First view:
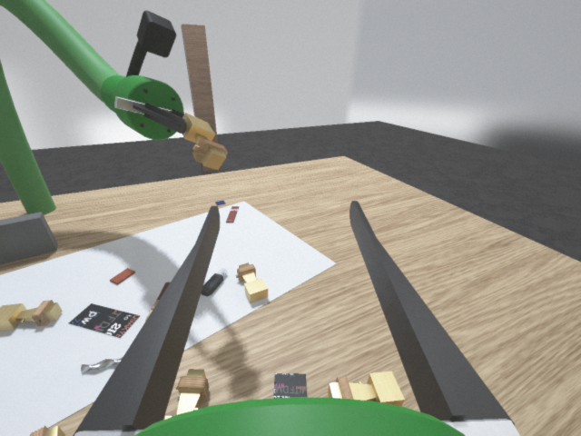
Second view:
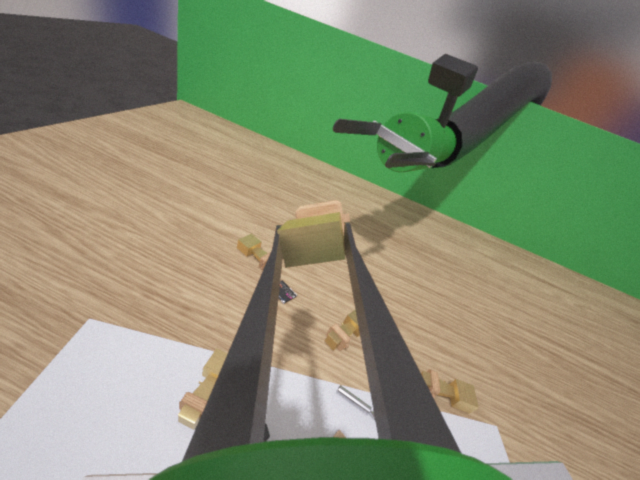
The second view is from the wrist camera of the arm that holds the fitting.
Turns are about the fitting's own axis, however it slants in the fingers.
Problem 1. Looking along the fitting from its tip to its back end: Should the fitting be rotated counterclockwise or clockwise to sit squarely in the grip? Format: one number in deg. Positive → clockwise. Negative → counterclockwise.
-8.4
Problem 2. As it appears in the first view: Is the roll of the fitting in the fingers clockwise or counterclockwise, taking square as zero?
Clockwise
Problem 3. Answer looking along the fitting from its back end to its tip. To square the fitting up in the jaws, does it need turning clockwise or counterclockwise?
Clockwise
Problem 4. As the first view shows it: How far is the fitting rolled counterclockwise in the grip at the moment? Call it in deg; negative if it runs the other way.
-8.4
